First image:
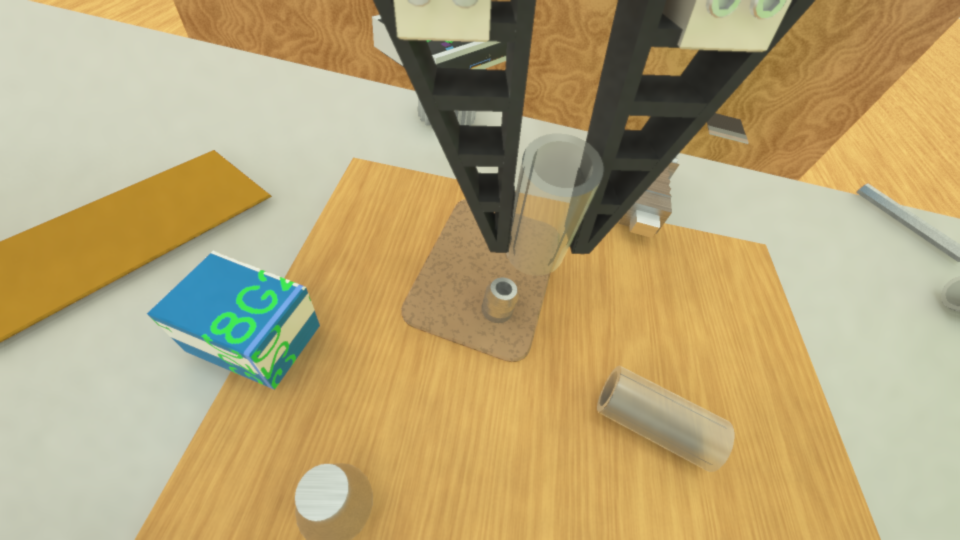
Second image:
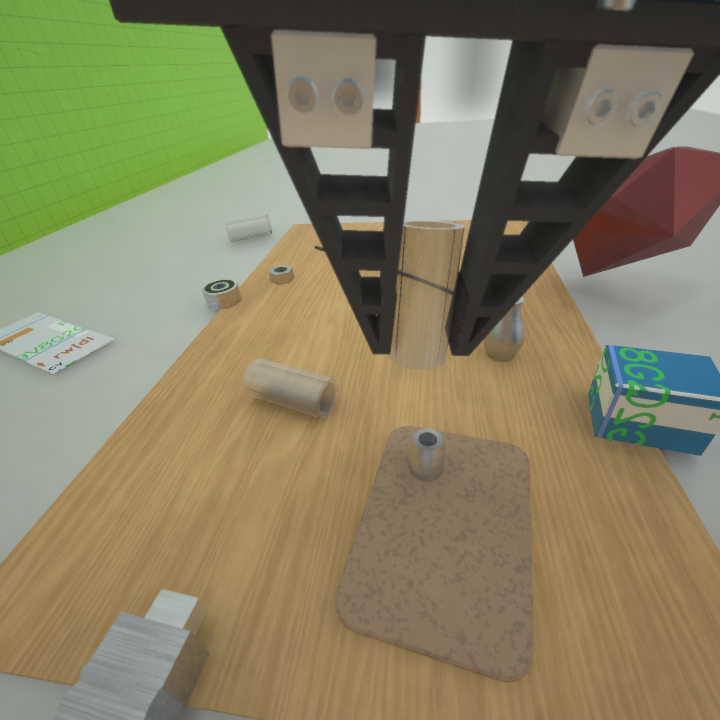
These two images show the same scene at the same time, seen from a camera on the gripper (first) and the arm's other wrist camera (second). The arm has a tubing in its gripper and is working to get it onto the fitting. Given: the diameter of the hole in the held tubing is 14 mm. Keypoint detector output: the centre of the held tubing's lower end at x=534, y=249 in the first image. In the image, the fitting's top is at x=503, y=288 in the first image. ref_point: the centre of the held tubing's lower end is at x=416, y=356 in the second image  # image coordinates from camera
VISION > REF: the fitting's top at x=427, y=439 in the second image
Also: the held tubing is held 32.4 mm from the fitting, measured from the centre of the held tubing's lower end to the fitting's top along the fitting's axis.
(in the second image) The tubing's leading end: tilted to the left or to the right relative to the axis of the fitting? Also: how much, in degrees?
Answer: left, 4°
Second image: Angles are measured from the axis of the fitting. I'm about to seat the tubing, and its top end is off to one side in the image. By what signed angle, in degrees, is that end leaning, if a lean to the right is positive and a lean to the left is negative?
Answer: 4°
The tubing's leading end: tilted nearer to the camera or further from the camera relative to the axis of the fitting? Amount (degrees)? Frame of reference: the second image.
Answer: nearer, 11°
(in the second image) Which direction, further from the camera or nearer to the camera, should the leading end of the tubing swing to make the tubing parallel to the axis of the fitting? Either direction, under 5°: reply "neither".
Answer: further
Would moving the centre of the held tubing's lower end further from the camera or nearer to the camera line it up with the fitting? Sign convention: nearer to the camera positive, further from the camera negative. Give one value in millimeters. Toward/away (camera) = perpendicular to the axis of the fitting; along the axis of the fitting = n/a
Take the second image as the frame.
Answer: +5.8
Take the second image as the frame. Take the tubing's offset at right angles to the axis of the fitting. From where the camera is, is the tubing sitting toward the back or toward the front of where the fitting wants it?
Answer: back
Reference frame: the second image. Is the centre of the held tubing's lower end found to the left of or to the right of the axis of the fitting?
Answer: left
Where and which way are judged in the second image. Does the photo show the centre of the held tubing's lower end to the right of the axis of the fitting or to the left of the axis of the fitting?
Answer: left
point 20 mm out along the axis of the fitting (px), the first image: x=514, y=256
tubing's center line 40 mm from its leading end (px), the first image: x=562, y=165
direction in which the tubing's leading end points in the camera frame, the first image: [-0.04, 0.45, 0.89]
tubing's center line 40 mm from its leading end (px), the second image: x=430, y=226
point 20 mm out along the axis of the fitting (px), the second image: x=429, y=397
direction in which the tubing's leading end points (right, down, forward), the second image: [-0.03, 0.89, 0.45]
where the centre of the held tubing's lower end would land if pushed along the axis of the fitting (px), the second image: x=415, y=426
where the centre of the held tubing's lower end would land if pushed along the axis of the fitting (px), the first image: x=514, y=303
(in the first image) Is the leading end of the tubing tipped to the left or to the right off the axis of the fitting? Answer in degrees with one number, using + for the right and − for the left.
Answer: +2
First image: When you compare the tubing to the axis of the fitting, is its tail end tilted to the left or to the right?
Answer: left
